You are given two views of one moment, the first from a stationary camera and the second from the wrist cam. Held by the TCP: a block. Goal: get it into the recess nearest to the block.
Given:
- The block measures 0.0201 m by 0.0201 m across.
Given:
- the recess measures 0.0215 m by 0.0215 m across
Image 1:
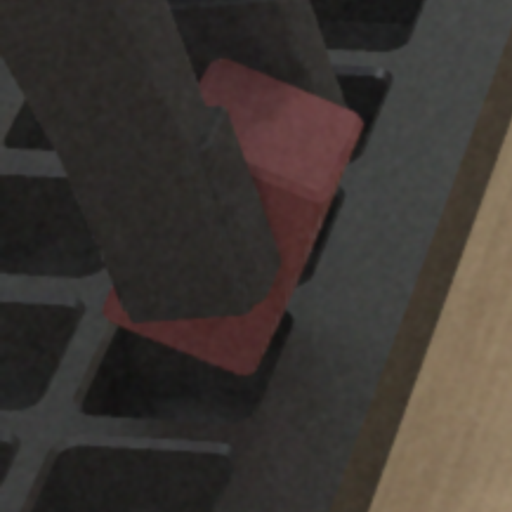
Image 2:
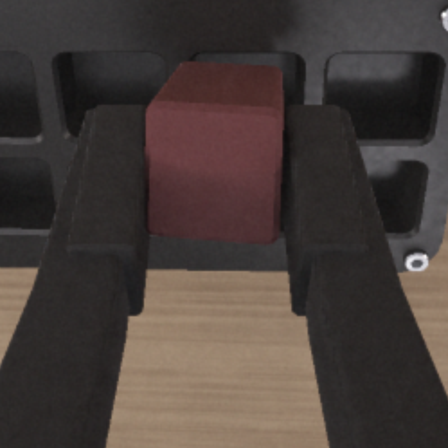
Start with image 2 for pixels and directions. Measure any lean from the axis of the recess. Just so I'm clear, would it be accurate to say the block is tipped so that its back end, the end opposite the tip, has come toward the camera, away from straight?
Yes

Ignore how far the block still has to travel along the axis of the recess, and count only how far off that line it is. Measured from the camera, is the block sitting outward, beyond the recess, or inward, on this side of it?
Inward

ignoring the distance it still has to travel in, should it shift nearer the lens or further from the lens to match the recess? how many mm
further from the lens, 1.2 mm

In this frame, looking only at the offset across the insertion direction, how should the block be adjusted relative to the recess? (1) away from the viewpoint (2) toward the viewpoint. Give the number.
1

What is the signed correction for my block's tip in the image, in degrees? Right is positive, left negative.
-4°

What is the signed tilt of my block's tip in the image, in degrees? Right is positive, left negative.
4°

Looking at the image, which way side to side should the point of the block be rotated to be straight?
Left

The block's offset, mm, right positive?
-3.4 mm

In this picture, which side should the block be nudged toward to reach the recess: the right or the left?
It should be nudged toward the right.

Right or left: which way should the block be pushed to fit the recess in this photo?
It should be pushed to the right.
